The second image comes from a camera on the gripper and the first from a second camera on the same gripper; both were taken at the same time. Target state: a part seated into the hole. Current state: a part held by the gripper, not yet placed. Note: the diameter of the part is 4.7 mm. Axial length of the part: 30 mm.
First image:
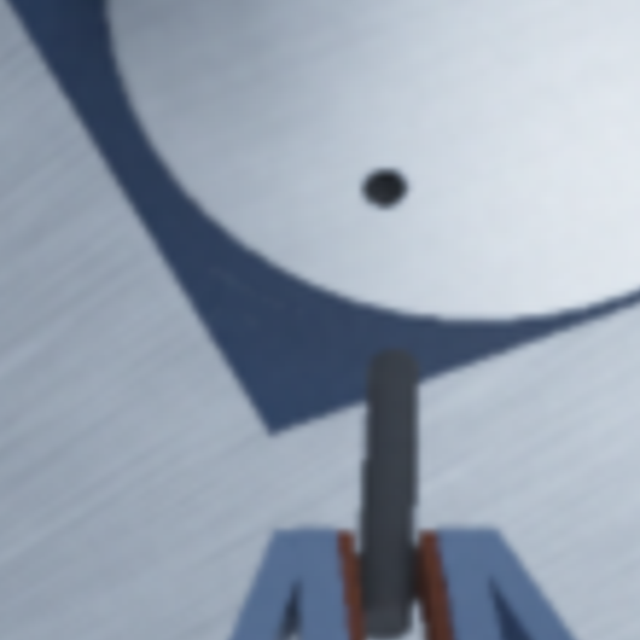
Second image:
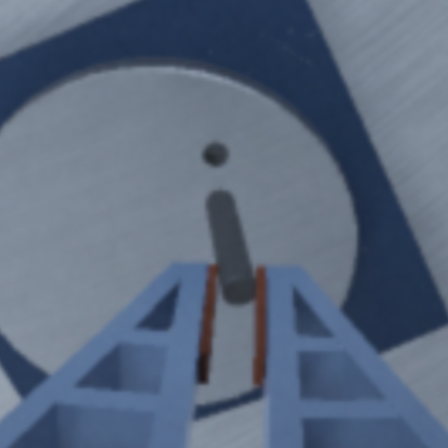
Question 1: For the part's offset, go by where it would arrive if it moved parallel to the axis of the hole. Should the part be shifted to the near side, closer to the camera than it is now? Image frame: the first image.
Yes
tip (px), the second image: [219, 202]
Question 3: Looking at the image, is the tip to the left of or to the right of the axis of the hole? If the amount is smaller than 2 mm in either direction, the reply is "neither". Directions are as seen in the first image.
neither
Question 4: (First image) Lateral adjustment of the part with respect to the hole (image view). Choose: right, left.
Right
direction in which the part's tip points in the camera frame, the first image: [0.12, -0.61, 0.79]
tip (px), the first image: [394, 366]
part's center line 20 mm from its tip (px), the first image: [387, 527]
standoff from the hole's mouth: 26.1 mm
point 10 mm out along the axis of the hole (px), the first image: [392, 244]
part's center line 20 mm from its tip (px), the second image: [232, 257]
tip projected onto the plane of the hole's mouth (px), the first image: [375, 205]
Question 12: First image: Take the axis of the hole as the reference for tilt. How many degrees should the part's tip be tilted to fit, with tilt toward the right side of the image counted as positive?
-5°
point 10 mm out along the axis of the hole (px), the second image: [215, 175]
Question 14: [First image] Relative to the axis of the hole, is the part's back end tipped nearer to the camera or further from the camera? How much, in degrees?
0°
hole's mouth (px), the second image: [215, 154]
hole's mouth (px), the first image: [385, 188]
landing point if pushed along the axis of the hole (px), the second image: [220, 144]
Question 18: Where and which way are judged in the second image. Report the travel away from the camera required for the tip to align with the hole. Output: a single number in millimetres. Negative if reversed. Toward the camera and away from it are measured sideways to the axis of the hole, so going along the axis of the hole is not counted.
+2.0
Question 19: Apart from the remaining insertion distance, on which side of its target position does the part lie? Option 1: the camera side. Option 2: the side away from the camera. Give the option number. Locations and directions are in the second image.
1
